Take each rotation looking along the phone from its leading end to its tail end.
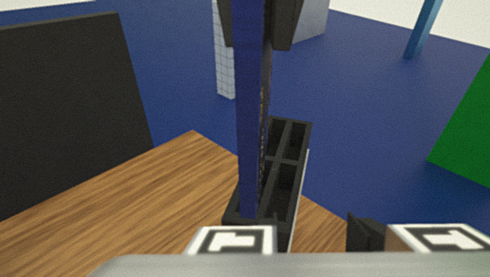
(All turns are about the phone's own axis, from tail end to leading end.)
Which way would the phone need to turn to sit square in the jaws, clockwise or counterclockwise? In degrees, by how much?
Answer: clockwise, 9°
